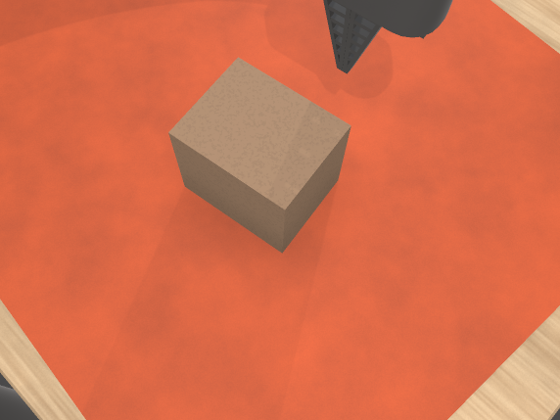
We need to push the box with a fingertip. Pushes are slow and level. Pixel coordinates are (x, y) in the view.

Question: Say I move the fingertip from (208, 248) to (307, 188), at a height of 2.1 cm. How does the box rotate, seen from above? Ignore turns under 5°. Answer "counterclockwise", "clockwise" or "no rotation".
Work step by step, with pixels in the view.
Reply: In the view, it goes mostly right.
The center of mass is at (260, 158). Projected to the push's height, it's at (261, 169).
The push's line passes below the center of mass.
Pushing right, below the center of mass, turns it counterclockwise.
Answer: counterclockwise
